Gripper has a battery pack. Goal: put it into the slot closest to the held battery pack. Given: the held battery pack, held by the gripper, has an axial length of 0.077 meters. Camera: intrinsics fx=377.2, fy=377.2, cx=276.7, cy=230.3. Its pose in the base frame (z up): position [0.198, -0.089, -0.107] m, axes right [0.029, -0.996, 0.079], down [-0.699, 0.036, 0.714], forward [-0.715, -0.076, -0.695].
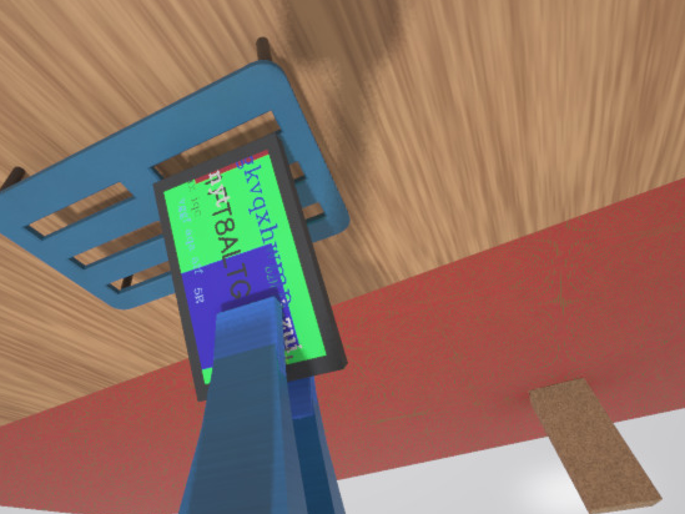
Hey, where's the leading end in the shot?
[215, 162]
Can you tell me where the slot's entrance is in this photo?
[214, 151]
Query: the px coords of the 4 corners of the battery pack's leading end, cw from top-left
[152, 183], [274, 131], [281, 140], [165, 188]
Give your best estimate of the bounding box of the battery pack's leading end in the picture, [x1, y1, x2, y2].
[152, 131, 281, 188]
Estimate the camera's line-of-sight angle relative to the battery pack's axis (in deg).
65
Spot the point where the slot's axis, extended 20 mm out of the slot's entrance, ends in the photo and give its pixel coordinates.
[212, 185]
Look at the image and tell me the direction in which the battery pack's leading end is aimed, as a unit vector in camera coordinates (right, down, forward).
[-0.26, -0.94, 0.22]
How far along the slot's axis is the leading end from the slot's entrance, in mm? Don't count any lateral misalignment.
5.6 mm
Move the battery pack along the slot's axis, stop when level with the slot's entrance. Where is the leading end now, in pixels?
[216, 153]
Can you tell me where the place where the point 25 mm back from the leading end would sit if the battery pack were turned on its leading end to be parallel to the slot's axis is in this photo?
[213, 209]
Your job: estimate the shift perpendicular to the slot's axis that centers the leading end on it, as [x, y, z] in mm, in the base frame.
[0.8, 0.5, 0.0]
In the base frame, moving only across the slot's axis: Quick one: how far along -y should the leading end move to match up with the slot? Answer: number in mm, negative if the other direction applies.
-0.5
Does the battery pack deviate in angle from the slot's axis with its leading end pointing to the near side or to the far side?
Near side
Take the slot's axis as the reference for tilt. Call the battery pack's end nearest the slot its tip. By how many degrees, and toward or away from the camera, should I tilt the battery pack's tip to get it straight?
29 degrees, away from the camera.
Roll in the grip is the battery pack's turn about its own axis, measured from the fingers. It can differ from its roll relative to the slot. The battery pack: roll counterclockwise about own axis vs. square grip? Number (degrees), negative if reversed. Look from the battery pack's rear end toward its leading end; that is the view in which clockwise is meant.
-1
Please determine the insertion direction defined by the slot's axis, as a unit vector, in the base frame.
[0.00, 0.00, -1.00]
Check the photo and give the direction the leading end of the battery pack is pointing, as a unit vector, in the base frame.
[0.49, 0.21, -0.84]
